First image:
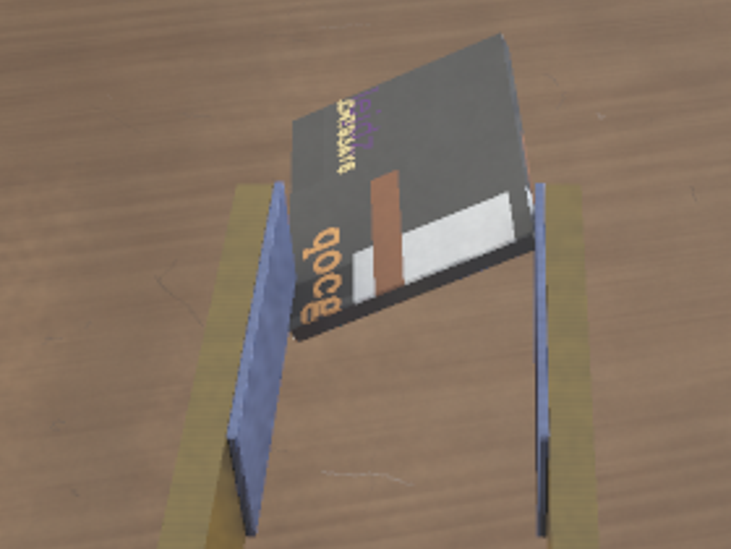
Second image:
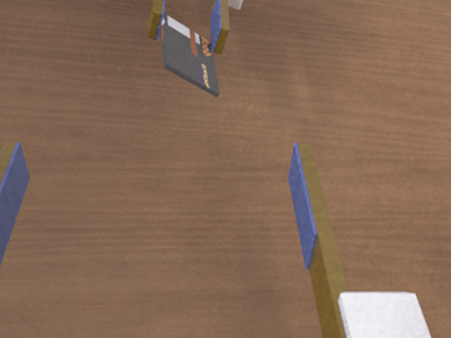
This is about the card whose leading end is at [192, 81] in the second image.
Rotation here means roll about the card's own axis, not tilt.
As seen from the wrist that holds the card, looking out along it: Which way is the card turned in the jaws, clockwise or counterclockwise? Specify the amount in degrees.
Counterclockwise, 23.5°
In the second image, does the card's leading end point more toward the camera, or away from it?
Toward
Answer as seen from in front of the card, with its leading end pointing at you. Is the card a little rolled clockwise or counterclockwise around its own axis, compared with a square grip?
Clockwise
